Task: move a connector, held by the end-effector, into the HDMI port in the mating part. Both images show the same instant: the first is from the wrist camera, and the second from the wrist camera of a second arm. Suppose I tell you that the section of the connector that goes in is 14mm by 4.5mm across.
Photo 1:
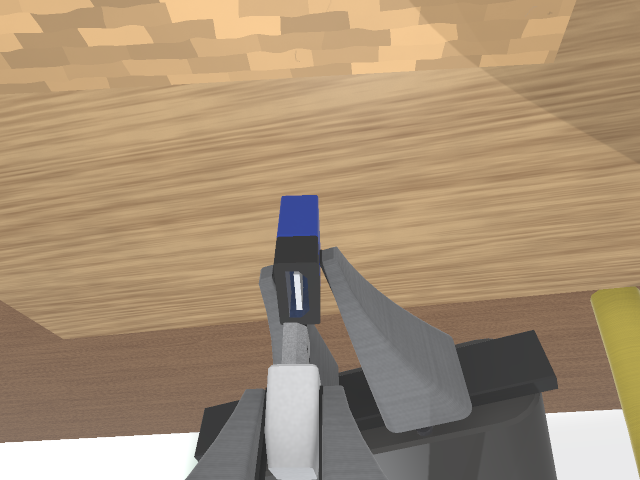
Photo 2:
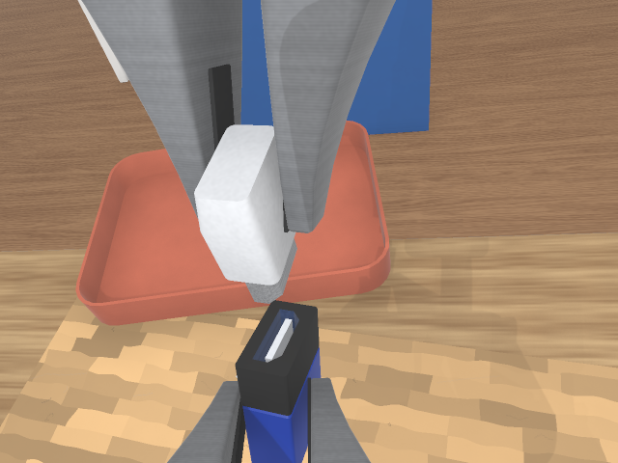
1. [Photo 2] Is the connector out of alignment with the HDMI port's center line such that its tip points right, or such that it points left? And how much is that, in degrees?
right, 9°
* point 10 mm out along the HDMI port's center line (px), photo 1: (296,326)
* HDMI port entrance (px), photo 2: (278,334)

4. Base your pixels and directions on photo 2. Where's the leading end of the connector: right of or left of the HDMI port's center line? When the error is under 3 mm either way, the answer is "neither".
neither

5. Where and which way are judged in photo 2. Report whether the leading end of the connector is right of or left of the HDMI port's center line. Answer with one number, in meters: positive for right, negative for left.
0.0011
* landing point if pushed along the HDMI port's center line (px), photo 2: (284,329)
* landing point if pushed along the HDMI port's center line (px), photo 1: (300,290)
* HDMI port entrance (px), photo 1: (298,295)
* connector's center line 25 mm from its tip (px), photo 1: (294,463)
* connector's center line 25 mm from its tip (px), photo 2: (240,169)
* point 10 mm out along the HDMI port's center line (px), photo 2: (274,292)

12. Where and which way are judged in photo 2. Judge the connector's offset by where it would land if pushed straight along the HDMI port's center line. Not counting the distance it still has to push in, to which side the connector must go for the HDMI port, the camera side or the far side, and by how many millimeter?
To the camera side, 1.2 mm.

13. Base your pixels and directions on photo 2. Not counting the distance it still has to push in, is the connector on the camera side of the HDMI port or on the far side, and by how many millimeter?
On the far side, 1.2 mm.

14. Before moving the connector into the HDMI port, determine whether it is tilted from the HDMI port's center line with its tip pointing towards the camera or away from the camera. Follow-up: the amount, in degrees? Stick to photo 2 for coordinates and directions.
away, 19°
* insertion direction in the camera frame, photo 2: [0.05, 0.86, 0.51]
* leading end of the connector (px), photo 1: (297,335)
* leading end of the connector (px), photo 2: (278,270)
